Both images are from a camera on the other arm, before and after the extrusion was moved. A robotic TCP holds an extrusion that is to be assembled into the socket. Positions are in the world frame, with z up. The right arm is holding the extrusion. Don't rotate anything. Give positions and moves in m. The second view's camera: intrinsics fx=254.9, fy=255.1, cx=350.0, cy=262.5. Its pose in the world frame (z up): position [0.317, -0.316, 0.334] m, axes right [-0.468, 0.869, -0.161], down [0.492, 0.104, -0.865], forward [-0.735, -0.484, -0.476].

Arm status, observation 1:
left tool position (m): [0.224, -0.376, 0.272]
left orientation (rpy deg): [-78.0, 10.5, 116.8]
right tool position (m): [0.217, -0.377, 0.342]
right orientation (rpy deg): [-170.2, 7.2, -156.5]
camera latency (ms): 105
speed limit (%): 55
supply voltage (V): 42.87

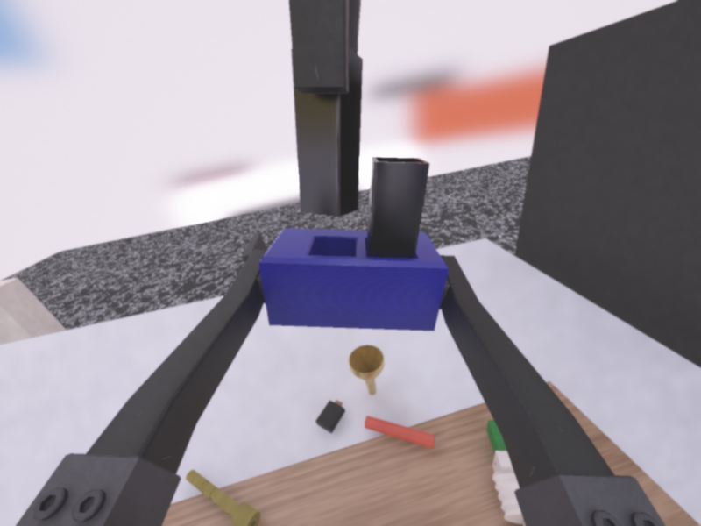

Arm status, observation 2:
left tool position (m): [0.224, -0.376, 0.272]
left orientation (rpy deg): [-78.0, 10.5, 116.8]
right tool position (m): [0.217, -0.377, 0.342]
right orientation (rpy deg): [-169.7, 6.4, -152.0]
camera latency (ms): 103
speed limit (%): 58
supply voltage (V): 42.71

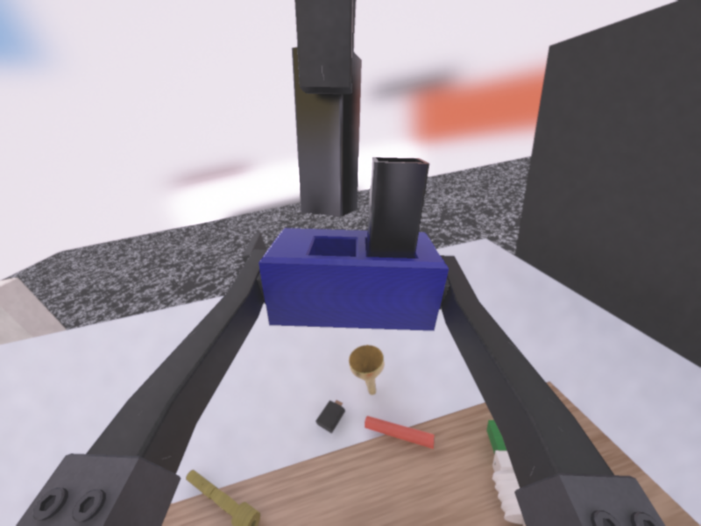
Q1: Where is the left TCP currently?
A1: [0.224, -0.376, 0.272]
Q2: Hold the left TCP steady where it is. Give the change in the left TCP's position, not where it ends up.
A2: [0.000, 0.000, 0.000]
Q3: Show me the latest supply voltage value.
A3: 42.71 V
